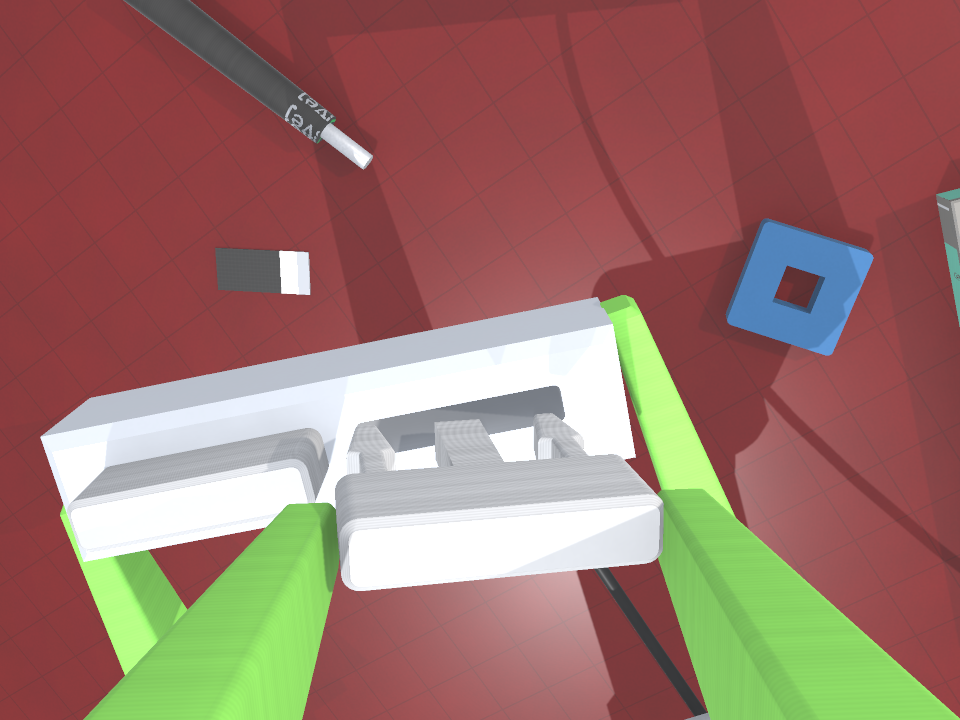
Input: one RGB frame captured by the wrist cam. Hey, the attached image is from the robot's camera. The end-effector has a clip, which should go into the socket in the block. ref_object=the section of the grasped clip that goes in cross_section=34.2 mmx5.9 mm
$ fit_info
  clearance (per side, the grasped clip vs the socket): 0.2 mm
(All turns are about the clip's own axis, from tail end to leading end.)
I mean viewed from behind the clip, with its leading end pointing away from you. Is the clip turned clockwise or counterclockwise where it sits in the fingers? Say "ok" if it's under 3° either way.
ok
